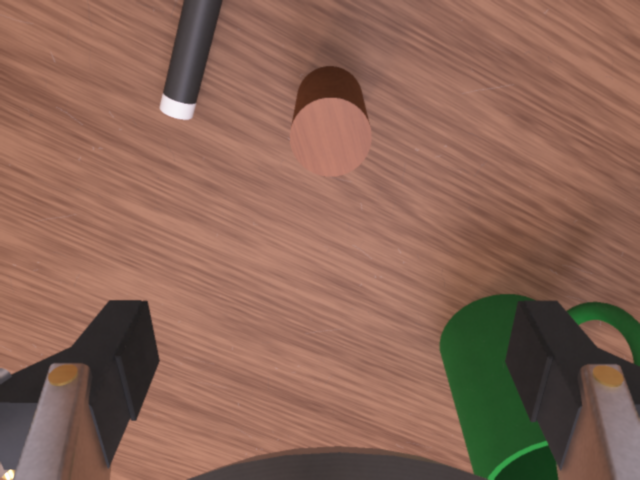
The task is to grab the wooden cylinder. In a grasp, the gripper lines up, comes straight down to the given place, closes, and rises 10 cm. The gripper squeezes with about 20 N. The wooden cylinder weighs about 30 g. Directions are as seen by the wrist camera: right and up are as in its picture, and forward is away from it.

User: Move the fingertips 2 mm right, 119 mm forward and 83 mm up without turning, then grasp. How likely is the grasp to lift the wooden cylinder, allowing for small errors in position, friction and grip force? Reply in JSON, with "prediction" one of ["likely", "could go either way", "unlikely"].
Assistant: {"prediction": "likely"}
